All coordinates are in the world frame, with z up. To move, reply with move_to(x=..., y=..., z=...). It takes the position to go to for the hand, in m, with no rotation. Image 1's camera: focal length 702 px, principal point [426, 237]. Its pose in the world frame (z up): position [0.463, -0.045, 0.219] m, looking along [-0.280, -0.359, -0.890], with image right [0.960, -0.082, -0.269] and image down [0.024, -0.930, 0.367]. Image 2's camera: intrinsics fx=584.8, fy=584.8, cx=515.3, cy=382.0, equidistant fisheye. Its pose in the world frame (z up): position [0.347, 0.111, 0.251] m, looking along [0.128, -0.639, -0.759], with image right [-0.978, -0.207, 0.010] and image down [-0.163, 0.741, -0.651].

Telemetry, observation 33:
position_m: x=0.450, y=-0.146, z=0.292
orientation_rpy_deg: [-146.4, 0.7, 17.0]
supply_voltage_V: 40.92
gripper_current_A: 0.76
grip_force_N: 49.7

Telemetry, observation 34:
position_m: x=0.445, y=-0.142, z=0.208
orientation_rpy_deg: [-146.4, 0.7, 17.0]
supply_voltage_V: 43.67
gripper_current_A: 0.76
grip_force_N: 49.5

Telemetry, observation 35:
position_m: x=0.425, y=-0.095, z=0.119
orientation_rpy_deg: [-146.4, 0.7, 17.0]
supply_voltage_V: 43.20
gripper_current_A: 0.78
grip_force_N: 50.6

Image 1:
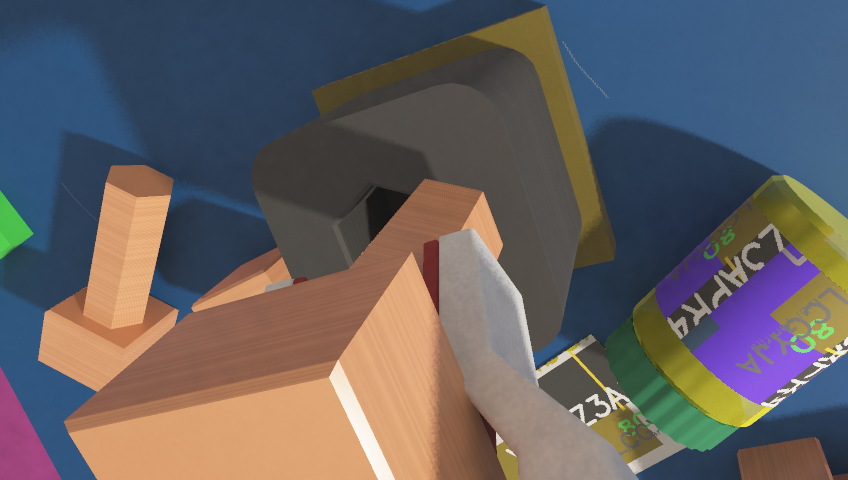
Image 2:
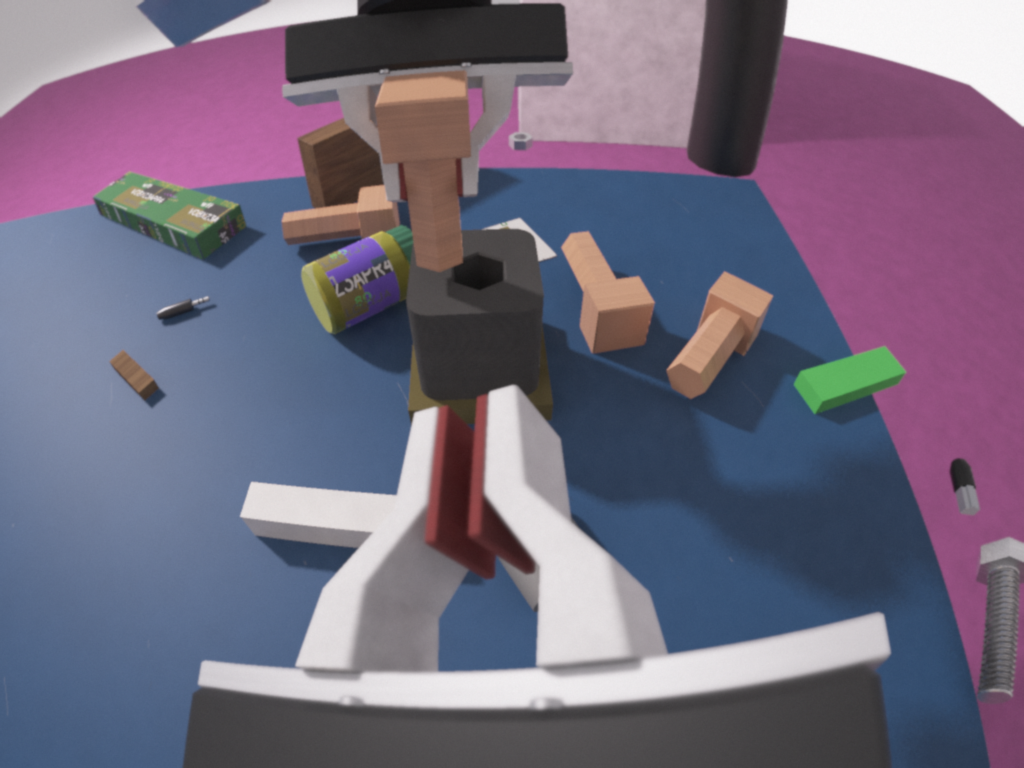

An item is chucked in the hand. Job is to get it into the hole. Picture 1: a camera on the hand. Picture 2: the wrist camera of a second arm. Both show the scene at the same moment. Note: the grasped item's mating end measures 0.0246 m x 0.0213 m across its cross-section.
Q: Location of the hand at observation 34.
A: x=0.445, y=-0.142, z=0.208

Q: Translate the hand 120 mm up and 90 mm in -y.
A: move_to(x=0.425, y=-0.185, z=0.239)

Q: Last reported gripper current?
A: 0.78 A

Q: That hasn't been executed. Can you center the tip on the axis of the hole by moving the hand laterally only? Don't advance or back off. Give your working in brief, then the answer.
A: Now at x=0.425, y=-0.095, z=0.119
Move by x=-0.017, y=-0.007, z=0.000
x: 0.425 - 0.017 = 0.408
y: -0.095 - 0.007 = -0.102
z: 0.119 + 0.000 = 0.119
Answer: move_to(x=0.408, y=-0.102, z=0.119)
